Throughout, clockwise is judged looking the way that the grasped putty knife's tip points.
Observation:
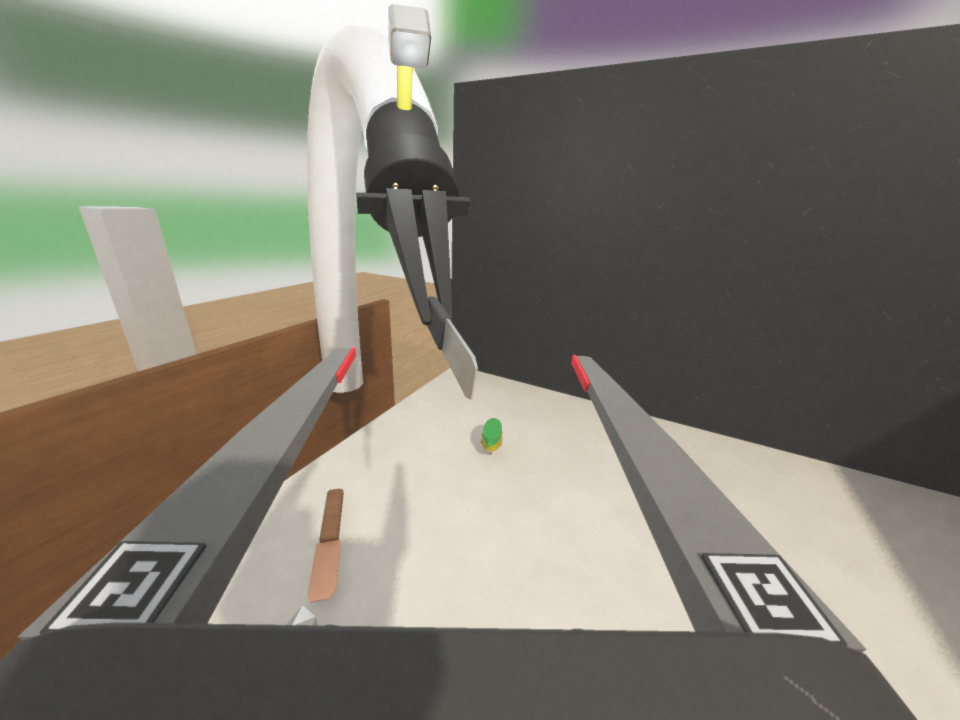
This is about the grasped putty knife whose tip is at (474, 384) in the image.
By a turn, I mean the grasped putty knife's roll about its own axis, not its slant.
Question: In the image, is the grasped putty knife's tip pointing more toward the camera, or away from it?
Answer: Toward

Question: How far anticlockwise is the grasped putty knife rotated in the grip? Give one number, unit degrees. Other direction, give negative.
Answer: 6
